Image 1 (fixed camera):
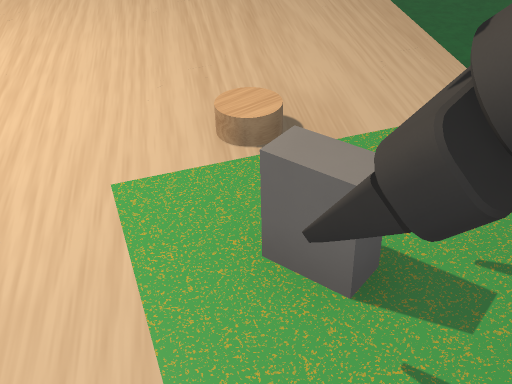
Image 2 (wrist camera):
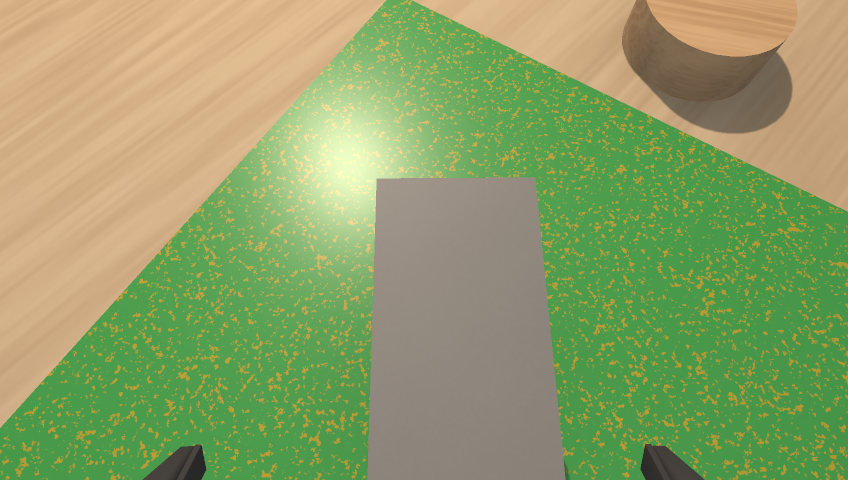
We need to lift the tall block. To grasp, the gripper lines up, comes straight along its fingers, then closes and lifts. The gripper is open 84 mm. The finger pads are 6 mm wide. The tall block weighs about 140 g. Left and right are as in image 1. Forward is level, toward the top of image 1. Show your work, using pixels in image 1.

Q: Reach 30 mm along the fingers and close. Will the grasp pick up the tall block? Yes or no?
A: Open fingertips: (273, 250) and (356, 177)
Their height above the table: 43 mm
Way in: clear.
The fingers overlap it by 44 mm from their tips.
Width at the pads: 34 mm
Once gripped, the pads press on it head-on.
Weight: about 140 g
Center of mass: (322, 210)
The pads can hold that.
Answer: Yes
